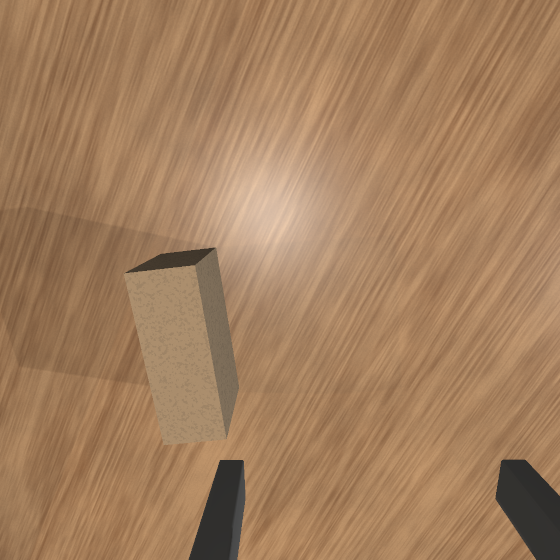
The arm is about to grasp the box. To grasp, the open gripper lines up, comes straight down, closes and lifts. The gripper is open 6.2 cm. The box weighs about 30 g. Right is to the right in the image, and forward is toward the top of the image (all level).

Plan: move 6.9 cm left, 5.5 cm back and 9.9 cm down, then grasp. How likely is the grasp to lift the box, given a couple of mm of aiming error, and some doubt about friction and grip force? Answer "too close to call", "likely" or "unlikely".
too close to call

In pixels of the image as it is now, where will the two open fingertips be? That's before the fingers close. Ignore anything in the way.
(143, 420) and (254, 419)

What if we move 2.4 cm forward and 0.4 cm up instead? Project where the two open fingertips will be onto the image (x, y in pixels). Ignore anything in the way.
(239, 403) and (525, 401)

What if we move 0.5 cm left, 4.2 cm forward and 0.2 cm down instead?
(218, 317) and (497, 315)

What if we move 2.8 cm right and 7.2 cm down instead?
(327, 352) and (470, 351)
